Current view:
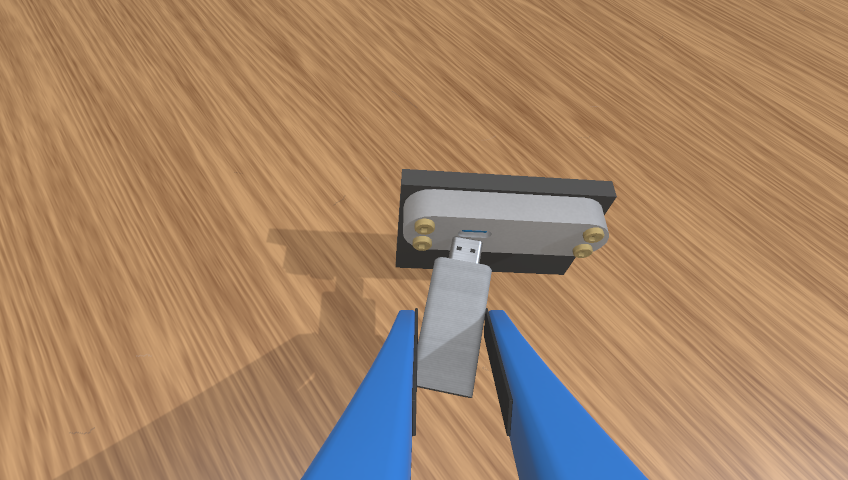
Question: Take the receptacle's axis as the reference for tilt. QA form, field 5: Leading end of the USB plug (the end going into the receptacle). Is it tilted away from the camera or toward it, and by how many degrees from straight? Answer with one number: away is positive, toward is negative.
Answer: -10°

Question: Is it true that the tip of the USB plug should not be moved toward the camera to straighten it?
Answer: Yes

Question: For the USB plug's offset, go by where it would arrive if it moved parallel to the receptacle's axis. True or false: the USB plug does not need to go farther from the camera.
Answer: True

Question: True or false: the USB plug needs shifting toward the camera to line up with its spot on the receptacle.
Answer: True

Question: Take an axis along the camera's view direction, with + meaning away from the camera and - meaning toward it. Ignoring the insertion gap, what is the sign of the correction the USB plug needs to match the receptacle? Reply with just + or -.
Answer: -

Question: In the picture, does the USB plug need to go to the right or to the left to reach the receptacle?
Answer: It needs to go to the right.

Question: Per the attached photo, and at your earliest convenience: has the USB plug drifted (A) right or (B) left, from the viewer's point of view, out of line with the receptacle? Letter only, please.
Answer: B

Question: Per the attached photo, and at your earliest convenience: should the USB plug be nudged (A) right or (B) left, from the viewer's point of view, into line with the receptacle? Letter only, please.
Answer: A

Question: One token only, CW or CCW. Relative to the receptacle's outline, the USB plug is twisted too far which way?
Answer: CCW

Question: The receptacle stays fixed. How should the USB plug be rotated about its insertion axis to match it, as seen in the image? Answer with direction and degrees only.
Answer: clockwise 5 degrees

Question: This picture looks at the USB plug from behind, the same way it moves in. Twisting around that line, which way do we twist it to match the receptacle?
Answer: Clockwise.

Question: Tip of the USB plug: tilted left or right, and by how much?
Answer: Right by 13°
